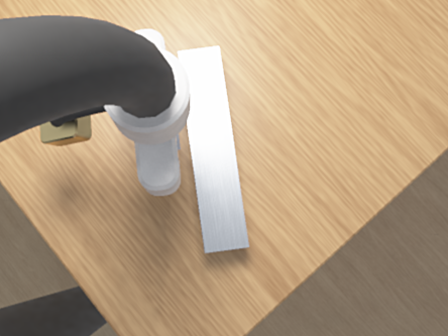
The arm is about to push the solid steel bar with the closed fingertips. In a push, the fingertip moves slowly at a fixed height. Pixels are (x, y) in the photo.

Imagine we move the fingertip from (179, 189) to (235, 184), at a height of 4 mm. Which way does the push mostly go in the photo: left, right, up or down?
right

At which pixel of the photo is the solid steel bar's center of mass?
(211, 147)

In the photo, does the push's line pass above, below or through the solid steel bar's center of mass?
Below it

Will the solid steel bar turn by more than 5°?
Yes
